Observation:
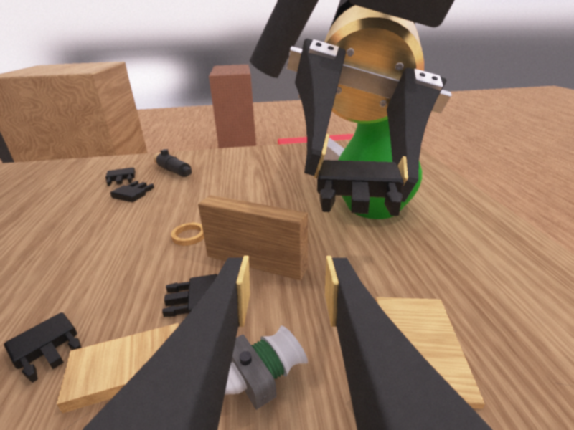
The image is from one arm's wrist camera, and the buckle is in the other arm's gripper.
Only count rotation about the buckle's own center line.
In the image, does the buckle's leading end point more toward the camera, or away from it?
toward
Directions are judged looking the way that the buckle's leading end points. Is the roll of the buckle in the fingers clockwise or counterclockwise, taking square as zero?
clockwise
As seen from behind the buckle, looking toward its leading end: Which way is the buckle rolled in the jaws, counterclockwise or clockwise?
clockwise
